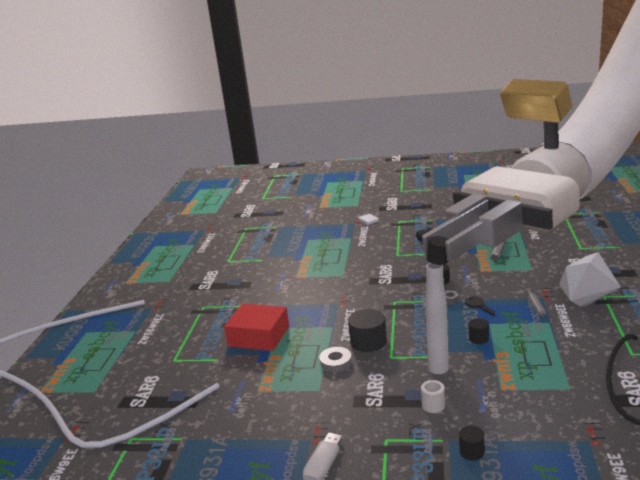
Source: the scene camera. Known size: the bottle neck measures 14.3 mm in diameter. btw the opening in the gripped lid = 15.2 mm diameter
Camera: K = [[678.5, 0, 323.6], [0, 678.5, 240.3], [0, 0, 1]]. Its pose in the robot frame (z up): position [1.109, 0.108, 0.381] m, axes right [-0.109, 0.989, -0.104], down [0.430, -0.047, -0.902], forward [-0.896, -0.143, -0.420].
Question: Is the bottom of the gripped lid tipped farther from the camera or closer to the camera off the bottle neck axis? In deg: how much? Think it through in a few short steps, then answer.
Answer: If it were straight, the gripped lid would be seen about 63° from end-on
It's seen about 62° from end-on
Its top leans 63 - 62 = 1° closer to the camera, so its bottom points farther from the camera
=> Farther, 1°
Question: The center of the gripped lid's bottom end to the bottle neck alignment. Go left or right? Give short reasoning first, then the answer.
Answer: Bottom at (437, 259), bottle neck at (434, 265)
Gap along the axis ≈ 5.2 mm
Pushed straight on, it lands at (437, 264)
Its miss has a component of 3.3 px right
Scale that way ≈ 1.18 px/mm
Offset = 3.3 / 1.18 = 2.8 mm
=> Left
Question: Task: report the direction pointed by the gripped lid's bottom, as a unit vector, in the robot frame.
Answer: [-0.02, -0.14, -0.99]
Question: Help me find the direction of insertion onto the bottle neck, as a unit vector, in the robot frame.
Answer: [0.00, 0.00, -1.00]
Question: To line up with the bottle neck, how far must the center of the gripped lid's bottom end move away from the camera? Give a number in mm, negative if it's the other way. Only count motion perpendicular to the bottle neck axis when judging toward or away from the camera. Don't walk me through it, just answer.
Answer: -1.4
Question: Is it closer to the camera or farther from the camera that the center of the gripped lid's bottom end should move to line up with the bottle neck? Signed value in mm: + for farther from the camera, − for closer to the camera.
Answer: -1.4
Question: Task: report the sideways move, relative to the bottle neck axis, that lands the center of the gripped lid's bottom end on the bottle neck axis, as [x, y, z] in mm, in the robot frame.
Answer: [1.3, -2.9, 0.0]
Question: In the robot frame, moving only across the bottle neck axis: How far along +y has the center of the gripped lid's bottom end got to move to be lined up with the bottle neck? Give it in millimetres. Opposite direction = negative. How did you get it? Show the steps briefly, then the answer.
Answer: Move right ≈ -2.8 mm, along [0.02, 1.00, 0.00]
Move farther from the camera ≈ -1.4 mm, along [-1.00, 0.02, 0.00]
y: -2.8 × 1.0 + -1.4 × 0.02 = -2.8 mm
=> -2.8
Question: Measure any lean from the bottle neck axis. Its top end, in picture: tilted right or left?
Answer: right
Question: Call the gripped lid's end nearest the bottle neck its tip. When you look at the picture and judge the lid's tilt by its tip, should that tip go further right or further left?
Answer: The tip should go further right.
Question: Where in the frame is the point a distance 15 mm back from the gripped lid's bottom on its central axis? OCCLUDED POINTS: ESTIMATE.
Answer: (439, 244)
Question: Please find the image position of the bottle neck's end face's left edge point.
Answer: (426, 266)
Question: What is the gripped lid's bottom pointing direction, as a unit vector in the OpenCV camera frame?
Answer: [-0.04, 0.89, 0.45]
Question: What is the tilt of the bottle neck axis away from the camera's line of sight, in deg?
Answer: 62°
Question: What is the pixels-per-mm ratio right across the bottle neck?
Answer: 1.2
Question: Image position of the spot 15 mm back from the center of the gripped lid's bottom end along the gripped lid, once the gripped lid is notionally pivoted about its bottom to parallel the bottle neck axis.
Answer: (436, 243)
